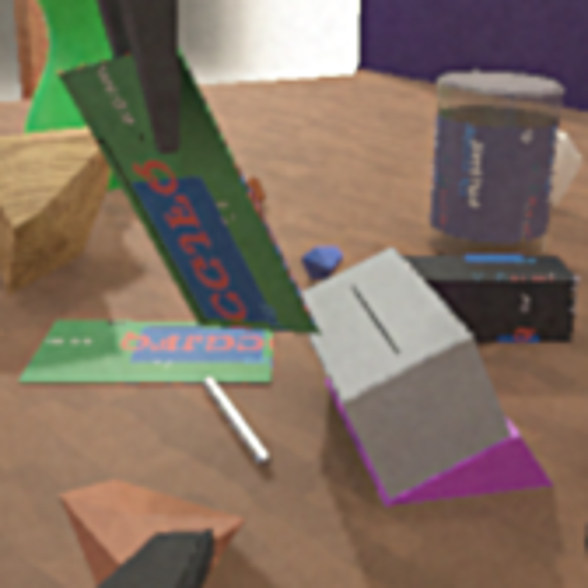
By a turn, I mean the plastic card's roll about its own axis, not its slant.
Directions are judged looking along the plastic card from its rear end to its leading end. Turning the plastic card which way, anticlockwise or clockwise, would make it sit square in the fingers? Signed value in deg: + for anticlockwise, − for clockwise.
-26
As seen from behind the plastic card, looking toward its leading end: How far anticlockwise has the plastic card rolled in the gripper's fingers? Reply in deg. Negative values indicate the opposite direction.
26
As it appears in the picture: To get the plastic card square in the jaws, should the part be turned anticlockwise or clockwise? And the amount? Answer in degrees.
26° clockwise
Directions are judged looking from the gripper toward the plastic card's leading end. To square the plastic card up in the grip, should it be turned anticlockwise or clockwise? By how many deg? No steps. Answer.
26° clockwise
